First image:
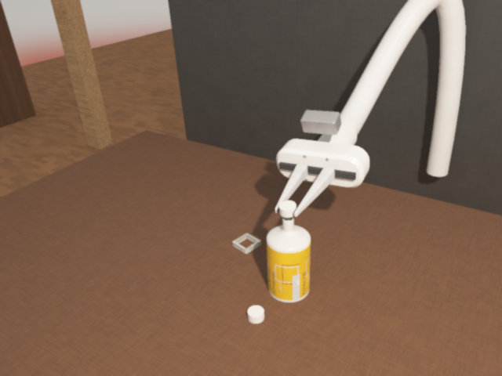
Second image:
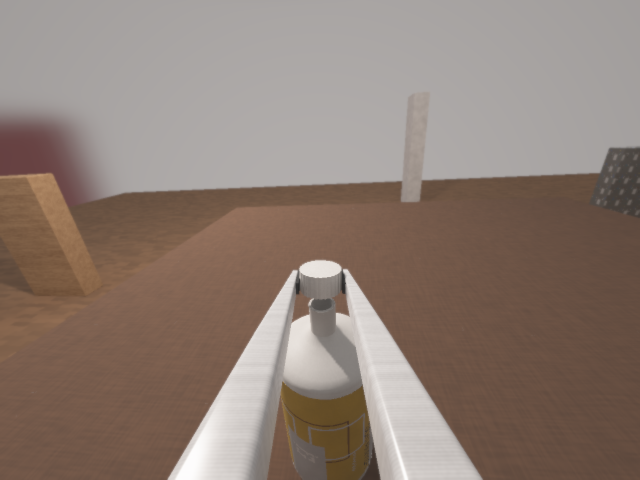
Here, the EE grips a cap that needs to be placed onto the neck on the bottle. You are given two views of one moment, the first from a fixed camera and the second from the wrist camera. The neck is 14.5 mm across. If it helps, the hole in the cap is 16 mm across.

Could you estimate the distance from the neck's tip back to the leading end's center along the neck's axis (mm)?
9.3 mm
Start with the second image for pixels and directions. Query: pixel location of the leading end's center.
(320,288)
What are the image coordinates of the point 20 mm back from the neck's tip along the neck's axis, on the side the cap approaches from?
(319,270)
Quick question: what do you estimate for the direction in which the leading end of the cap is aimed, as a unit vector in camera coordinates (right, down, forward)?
[0.02, 0.96, 0.29]
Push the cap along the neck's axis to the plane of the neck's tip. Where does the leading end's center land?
(321,303)
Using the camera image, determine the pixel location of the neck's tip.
(321,303)
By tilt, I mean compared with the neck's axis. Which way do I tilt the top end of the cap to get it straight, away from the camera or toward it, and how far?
Toward the camera, 5 degrees
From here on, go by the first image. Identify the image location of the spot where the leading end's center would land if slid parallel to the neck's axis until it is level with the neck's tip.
(288,218)
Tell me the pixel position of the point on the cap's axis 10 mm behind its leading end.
(287,206)
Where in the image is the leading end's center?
(288,212)
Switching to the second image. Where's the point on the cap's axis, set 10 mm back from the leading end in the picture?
(320,271)
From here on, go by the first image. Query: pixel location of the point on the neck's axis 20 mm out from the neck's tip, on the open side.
(288,205)
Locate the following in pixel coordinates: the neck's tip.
(288,218)
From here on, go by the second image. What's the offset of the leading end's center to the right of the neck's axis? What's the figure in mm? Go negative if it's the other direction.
-0.1
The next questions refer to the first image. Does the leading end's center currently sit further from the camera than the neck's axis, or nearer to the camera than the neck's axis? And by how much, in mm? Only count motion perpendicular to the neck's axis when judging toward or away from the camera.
nearer, 0.2 mm
